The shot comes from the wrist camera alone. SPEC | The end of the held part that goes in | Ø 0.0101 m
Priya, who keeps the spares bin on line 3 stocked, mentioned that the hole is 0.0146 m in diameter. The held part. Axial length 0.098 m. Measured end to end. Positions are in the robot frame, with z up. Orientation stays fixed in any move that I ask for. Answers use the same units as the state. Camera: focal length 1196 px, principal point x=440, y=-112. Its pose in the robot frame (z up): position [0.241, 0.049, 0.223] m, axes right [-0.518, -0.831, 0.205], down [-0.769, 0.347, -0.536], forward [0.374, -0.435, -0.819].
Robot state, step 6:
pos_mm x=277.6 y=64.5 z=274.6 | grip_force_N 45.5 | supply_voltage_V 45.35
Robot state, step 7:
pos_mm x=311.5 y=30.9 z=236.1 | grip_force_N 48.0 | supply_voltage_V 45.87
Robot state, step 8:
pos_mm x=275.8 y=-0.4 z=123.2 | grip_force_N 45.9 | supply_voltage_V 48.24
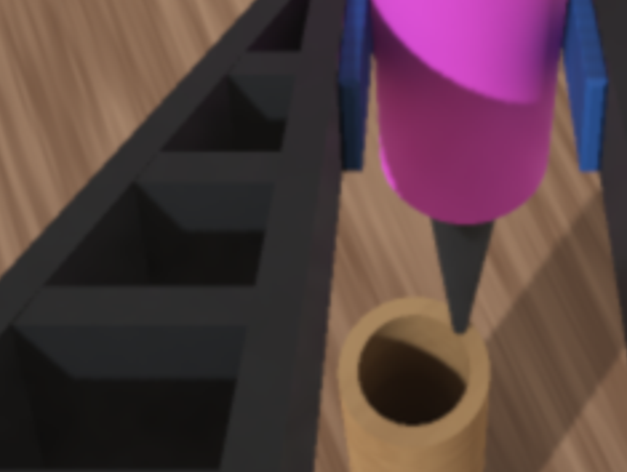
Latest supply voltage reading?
48.24 V

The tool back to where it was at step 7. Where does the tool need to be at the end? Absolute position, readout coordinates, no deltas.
x=311.5 y=30.9 z=236.1

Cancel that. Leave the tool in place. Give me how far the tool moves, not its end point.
x=0.0 y=0.0 z=0.0
